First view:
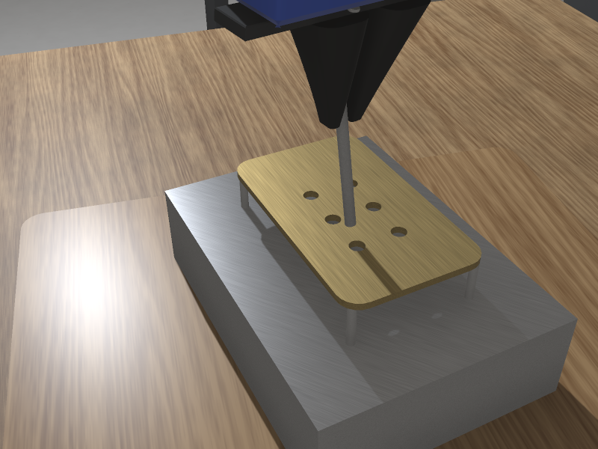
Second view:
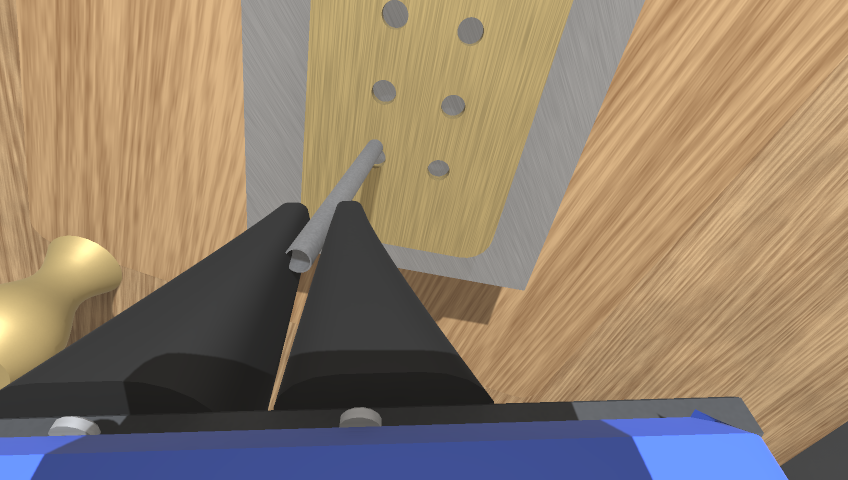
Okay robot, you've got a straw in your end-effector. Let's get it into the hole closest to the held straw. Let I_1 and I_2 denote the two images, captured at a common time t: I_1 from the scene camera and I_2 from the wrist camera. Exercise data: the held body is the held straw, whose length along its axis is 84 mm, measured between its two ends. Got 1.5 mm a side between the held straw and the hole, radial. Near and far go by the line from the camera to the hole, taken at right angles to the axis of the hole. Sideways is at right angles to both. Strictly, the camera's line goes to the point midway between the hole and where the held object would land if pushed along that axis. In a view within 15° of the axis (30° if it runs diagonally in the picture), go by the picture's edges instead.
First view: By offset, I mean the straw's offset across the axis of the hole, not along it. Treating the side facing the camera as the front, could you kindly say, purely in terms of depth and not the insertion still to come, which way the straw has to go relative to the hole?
Toward the front
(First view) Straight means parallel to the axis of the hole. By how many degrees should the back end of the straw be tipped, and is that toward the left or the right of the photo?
6°, toward the right.
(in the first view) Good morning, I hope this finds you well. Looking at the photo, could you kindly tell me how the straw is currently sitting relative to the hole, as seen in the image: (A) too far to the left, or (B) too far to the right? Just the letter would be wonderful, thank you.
A
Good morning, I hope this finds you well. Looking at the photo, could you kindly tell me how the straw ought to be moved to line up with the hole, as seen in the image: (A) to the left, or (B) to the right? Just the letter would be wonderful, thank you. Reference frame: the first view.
B
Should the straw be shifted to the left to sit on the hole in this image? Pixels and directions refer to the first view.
No
